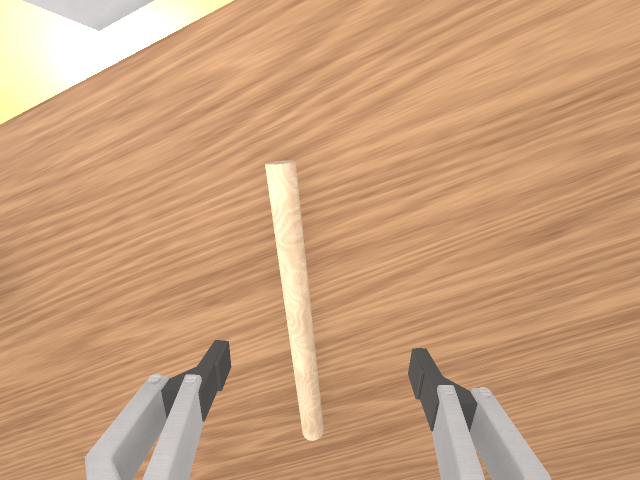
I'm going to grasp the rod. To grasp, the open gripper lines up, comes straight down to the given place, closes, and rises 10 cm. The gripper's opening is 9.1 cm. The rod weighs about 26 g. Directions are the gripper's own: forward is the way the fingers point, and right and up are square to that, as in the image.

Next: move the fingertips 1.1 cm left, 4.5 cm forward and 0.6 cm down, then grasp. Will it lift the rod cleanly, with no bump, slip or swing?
Yes

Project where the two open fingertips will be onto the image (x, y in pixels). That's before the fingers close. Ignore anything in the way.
(235, 311) and (374, 317)

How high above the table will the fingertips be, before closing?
0.7 cm
